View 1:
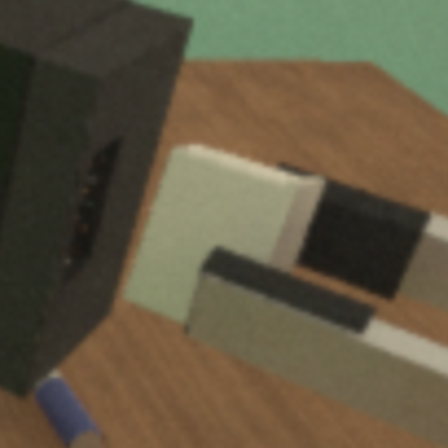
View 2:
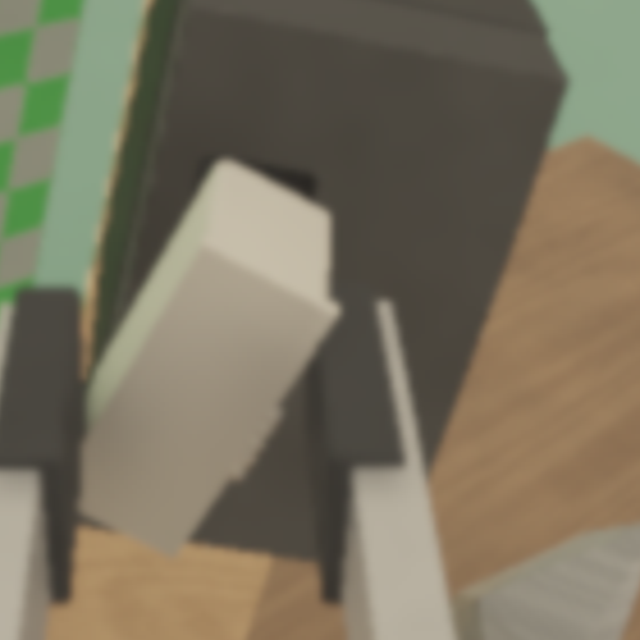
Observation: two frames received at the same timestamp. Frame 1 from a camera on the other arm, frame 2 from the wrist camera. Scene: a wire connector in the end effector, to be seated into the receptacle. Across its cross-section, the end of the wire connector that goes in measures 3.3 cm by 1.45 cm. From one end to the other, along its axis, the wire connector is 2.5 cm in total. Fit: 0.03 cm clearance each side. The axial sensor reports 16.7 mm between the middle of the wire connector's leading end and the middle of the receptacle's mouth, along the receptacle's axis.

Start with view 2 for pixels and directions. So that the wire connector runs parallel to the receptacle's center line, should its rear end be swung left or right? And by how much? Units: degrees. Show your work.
Leading end at (209, 299)
20 mm back along its center line: (192, 385)
If it were straight, that would be at (211, 401)
The difference has a component of 18.2 px left
At about 9.52 px/mm, that's 18.2 / 9.52 = 1.9 mm
Its rear end leans asin(1.9 / 20) = 5° that way, so its leading end points right
=> right, 5°
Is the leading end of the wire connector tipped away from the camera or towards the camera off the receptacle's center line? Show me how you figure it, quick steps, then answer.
Leading end at (209, 299)
20 mm back along its center line: (192, 385)
If it were straight, that would be at (211, 401)
The difference has a component of 15.8 px towards the camera
At about 7.71 px/mm, that's 15.8 / 7.71 = 2.0 mm
Its rear end leans asin(2.0 / 20) = 6° that way, so its leading end points away from the camera
=> away
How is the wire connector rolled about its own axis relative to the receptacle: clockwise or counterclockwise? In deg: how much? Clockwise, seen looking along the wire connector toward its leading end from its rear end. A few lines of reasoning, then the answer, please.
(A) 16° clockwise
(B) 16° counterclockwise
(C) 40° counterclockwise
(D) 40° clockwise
Across its leading end, its midline runs from (154, 271) to (264, 328)
Matched to the receptacle, that would run from (148, 285) to (270, 313)
So it's rolled about 16° clockwise
=> A
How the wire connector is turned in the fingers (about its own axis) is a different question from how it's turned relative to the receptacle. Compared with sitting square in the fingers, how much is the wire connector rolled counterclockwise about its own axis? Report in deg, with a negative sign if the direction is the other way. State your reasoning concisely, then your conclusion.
Across its leading end, its midline runs from (154, 271) to (264, 328)
Square in the fingers, that would run from (147, 297) to (272, 302)
So it's rolled about 28° clockwise
=> -28
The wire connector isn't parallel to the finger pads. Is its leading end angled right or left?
right
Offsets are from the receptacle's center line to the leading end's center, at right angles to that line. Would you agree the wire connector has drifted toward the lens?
Yes
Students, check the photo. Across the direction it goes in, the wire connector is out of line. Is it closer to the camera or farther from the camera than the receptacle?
Closer
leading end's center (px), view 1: (161, 222)
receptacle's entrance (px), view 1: (90, 212)
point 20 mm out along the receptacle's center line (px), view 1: (176, 246)
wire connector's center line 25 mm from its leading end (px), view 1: (278, 266)
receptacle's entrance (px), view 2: (232, 277)
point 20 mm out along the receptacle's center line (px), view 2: (235, 367)
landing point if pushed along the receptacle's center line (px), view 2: (208, 228)
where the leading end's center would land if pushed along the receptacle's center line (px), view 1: (88, 194)
